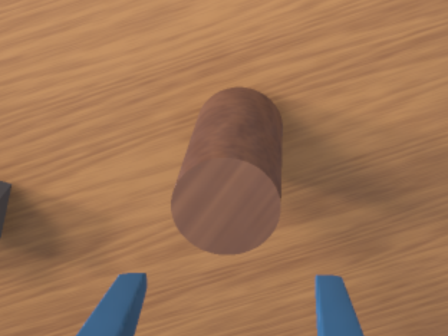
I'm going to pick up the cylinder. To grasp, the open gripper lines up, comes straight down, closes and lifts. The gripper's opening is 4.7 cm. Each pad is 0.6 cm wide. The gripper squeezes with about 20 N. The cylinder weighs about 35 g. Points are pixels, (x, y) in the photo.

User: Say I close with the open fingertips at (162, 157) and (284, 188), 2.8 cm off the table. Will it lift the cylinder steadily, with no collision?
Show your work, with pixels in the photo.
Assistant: Way in: clear.
The fingers overlap it by 3.2 cm from their tips.
Width at the pads: 3.5 cm
Once gripped, the pads press on it about 5° from head-on.
Weight: about 35 g
Center of mass: (233, 162), 0.6 cm horizontally from the middle of where it's gripped
The pads can hold that.
Answer: Yes
